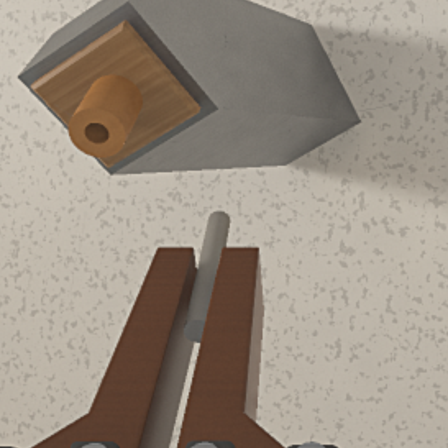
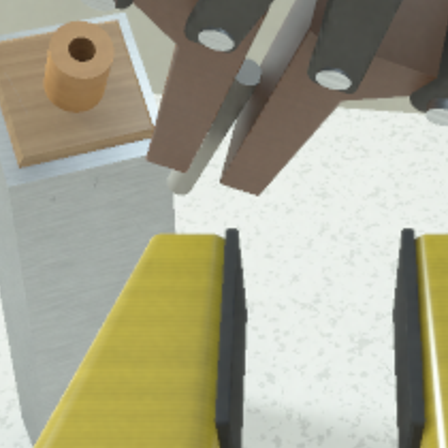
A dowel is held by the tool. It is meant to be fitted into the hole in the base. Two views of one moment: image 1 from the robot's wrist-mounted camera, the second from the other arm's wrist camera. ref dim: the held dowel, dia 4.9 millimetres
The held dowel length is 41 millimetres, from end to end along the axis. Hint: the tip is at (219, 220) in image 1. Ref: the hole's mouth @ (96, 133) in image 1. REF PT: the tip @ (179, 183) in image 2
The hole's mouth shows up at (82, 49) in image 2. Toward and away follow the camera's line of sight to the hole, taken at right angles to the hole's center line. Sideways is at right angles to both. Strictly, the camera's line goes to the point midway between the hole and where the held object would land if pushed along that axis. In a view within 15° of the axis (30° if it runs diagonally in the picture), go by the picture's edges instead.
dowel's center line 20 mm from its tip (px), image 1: (209, 268)
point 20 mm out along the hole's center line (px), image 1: (68, 184)
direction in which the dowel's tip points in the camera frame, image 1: [-0.06, -0.39, 0.92]
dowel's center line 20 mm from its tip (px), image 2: (210, 133)
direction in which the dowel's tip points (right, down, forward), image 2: [-0.36, 0.40, 0.84]
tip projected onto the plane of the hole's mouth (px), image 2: (177, 187)
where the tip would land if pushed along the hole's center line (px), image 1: (220, 214)
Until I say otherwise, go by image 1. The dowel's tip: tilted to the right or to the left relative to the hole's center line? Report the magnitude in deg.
0°
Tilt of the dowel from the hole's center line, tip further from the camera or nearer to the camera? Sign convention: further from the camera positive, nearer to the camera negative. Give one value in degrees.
8
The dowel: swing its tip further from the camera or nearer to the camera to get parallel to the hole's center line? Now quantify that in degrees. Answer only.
8° nearer
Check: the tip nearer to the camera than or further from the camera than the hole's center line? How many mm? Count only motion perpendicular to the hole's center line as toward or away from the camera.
9.3 mm further
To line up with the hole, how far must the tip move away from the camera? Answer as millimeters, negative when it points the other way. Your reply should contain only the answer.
-9.3
